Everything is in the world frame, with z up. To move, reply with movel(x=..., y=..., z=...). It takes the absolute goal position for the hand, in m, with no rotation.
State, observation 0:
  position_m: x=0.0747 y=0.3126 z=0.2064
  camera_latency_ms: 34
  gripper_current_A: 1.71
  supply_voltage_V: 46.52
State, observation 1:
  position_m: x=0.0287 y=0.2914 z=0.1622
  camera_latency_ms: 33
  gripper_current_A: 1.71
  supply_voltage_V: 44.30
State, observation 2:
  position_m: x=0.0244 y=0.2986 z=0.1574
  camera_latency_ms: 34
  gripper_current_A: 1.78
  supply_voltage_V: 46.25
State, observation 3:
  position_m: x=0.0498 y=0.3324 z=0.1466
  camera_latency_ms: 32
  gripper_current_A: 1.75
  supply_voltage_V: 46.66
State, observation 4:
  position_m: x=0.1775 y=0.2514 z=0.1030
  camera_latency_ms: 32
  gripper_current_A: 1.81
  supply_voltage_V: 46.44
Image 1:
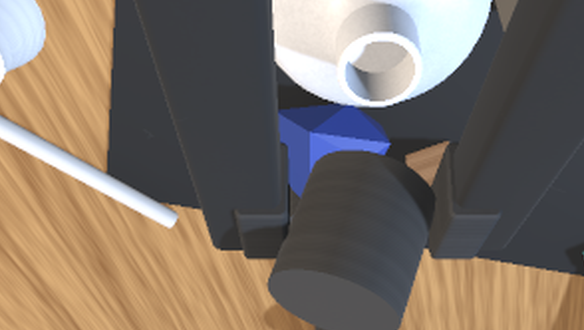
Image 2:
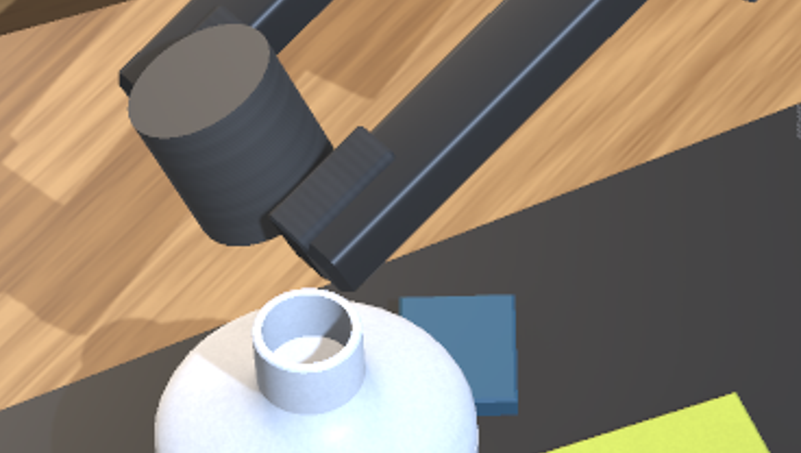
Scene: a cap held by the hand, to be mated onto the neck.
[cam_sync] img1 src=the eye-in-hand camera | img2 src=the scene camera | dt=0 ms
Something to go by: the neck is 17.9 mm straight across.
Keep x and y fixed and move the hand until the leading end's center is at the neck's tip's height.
movel(x=0.1775, y=0.2514, z=0.0706)
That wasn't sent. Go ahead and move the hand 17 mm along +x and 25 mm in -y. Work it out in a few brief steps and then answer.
Now at x=0.1775 y=0.2514 z=0.1030
Move by x=0.0170 y=-0.0250 z=0.0000
x: 0.1775 + 0.0170 = 0.1945
y: 0.2514 - 0.0250 = 0.2264
z: 0.1030 + 0.0000 = 0.1030
Answer: movel(x=0.1945, y=0.2264, z=0.1030)
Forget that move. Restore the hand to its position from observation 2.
movel(x=0.0244, y=0.2986, z=0.1574)
